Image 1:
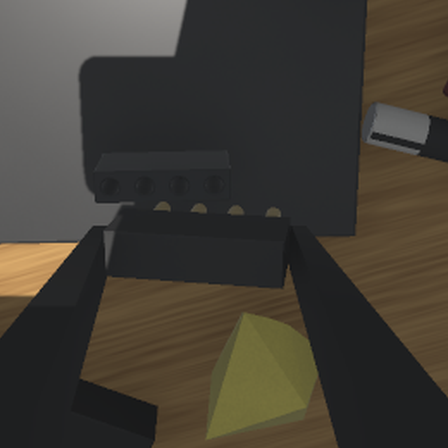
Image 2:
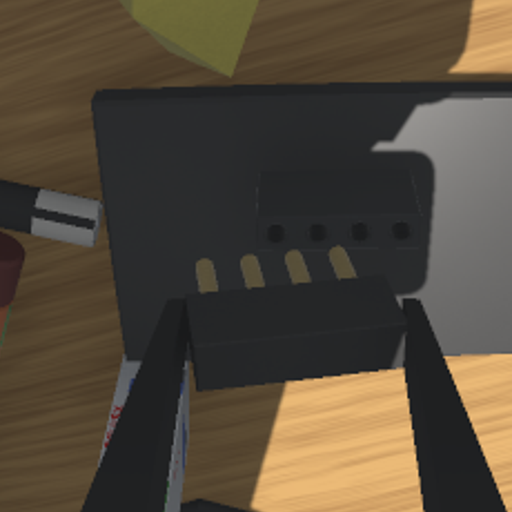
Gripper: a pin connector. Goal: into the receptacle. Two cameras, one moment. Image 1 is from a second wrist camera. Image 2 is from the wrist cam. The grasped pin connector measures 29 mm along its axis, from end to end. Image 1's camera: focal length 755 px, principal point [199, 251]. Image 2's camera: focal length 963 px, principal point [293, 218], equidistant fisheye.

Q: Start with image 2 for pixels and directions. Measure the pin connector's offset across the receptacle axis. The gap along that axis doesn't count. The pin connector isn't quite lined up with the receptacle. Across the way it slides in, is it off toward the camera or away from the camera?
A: toward

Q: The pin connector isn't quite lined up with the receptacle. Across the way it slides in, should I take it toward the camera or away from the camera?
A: away

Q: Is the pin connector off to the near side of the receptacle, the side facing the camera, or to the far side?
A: near

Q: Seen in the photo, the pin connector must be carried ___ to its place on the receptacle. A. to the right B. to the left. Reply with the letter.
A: A

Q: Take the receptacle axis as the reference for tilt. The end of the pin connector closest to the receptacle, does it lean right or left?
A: It leans left.
